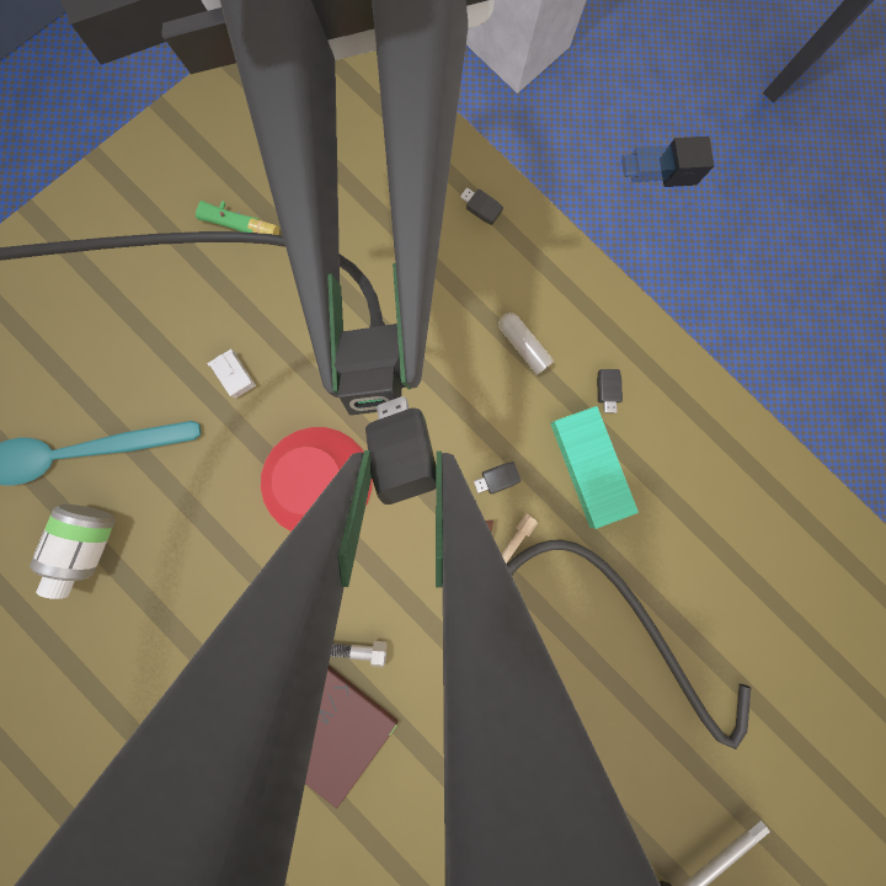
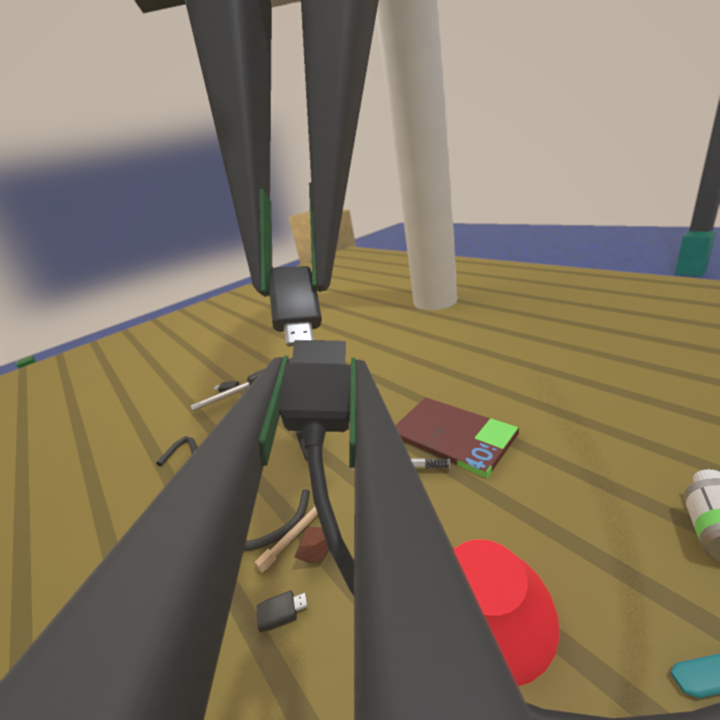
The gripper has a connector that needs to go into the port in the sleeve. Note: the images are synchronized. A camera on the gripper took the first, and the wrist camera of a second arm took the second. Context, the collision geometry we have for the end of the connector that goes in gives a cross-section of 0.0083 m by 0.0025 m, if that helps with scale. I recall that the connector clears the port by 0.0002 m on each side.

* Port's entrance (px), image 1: (369, 403)
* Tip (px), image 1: (391, 403)
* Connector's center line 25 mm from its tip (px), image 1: (405, 481)
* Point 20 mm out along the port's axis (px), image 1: (363, 468)
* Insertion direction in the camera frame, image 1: [0.00, -0.82, 0.57]
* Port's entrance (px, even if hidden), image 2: (321, 347)
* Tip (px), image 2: (300, 344)
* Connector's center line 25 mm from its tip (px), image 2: (291, 279)
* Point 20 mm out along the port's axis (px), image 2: (324, 296)
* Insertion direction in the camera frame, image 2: [-0.01, 0.84, -0.54]
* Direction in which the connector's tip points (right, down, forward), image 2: [0.19, 0.85, -0.48]
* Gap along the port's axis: 0.9 mm
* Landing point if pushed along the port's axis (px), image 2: (300, 346)
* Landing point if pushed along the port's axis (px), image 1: (391, 400)
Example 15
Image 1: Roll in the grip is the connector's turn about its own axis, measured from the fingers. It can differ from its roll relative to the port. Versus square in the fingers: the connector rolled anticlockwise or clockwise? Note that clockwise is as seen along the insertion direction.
Anticlockwise
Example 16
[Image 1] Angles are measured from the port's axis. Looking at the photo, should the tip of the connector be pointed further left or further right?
It should be pointed further right.
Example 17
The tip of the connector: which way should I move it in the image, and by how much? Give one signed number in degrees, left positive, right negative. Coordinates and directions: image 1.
-9.9°
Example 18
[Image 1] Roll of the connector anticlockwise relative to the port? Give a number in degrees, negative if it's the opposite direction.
5.7
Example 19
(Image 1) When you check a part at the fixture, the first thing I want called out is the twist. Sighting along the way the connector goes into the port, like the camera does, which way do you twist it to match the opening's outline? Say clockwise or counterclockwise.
clockwise
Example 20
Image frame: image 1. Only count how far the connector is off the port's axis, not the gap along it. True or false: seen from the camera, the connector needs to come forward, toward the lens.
False
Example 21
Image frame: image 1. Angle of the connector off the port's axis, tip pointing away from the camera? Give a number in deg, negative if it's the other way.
6.6
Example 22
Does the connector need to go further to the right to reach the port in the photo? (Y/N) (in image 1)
N
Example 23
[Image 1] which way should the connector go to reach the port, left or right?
left
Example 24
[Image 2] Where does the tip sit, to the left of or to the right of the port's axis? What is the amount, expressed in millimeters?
Left, 6.1 mm
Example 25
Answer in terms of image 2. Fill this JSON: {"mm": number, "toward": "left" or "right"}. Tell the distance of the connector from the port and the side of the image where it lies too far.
{"mm": 6.1, "toward": "left"}
